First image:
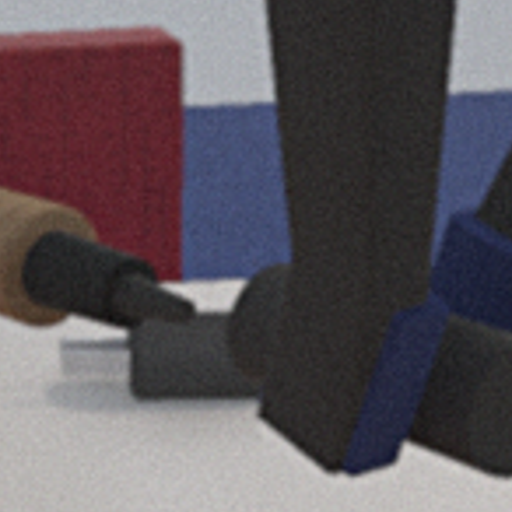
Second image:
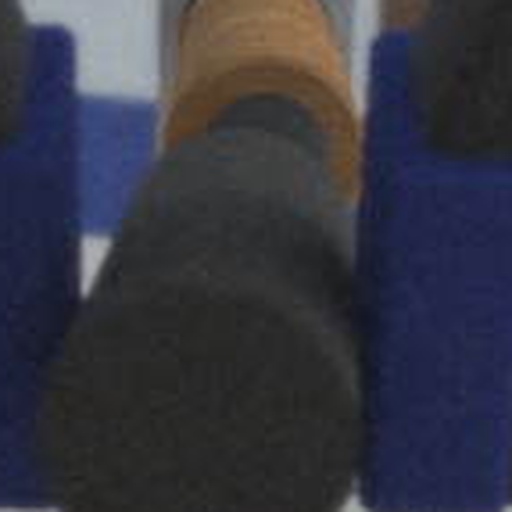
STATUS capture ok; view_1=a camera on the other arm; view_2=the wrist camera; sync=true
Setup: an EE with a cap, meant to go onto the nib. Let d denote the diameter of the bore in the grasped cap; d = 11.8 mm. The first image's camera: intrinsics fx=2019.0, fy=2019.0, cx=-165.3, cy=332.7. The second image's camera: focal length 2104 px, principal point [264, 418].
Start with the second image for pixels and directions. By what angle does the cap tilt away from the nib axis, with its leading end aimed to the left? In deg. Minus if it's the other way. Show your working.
Leading end at [239, 244]
30 mm back along its center line: [207, 397]
If it were straight, that would be at [241, 391]
The difference has a component of 34.6 px to the left
At about 21.39 px/mm, that's 34.6 / 21.39 = 1.6 mm
Its back end leans asin(1.6 / 30) = 3° that way, so its leading end points to the right
=> -3
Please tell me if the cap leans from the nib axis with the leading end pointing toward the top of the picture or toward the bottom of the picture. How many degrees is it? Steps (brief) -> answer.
Leading end at [239, 244]
30 mm back along its center line: [207, 397]
If it were straight, that would be at [241, 391]
The difference has a component of 5.7 px toward the bottom of the picture
At about 20.42 px/mm, that's 5.7 / 20.42 = 0.3 mm
Its back end leans asin(0.3 / 30) = 1° that way, so its leading end points toward the top of the picture
=> 1 deg up
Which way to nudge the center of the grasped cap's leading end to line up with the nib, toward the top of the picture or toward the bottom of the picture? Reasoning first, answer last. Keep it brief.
Leading end at [239, 244], nib at [271, 232]
Gap along the axis ≈ 16.9 mm
Pushed straight on, it lands at [238, 186]
Its miss has a component of 46.0 px toward the top of the picture
Scale that way ≈ 14.4 px/mm
Offset = 46.0 / 14.4 = 3.2 mm
=> Down
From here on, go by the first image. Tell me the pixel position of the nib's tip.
[187, 312]
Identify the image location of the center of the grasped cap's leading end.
[272, 322]
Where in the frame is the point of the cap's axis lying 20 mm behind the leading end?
[399, 368]
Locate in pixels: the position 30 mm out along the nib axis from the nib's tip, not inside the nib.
[372, 372]
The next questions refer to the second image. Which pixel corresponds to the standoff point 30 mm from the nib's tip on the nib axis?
[281, 355]
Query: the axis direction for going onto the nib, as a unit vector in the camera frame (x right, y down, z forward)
[-0.01, -0.31, 0.95]
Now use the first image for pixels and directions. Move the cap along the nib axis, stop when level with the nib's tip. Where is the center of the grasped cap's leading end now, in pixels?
[173, 291]
